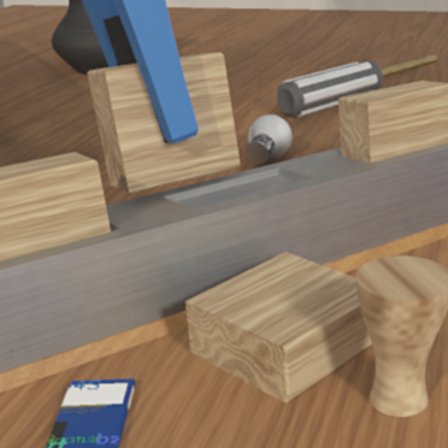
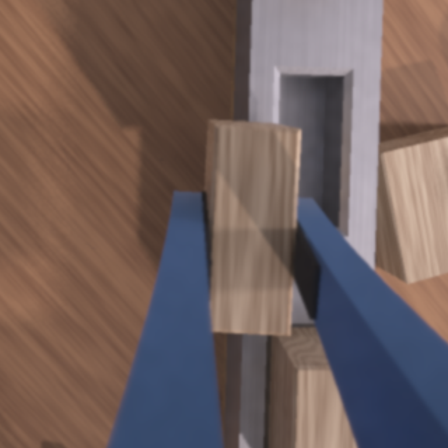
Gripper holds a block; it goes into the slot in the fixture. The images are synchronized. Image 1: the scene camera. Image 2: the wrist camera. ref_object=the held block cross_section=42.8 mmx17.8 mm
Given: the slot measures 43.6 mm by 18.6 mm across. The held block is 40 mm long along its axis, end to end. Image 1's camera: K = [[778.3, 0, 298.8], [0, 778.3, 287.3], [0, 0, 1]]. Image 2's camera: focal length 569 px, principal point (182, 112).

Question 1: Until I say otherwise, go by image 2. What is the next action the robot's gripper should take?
Swing the block's rear end 4° to the right, pivoting on its leading end. Move the block 22 mm to the right and 13 mm toward the top of the picture. Then push it straight in.
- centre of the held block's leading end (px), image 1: (176, 177)
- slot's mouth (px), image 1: (239, 187)
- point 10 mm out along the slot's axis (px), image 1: (236, 158)
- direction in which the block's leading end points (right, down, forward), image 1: [0.12, 0.94, 0.33]
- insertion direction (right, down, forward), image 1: [0.09, 0.92, 0.38]
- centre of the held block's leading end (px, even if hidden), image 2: (236, 198)
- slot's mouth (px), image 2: (311, 151)
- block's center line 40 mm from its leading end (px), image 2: (252, 231)
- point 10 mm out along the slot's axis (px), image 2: (322, 154)
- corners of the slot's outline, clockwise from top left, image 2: (281, 73), (346, 75), (341, 229), (276, 228)
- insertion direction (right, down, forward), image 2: [-0.06, -0.02, 1.00]
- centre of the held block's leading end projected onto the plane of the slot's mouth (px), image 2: (234, 197)
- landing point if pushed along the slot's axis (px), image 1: (177, 184)

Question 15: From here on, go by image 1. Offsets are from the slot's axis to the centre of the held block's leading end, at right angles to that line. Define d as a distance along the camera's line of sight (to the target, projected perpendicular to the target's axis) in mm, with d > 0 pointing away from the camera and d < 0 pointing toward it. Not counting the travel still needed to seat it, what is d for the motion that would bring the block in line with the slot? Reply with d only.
-13

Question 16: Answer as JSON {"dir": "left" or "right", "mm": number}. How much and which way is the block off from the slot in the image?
{"dir": "left", "mm": 21}

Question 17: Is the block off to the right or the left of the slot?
It's off to the left.
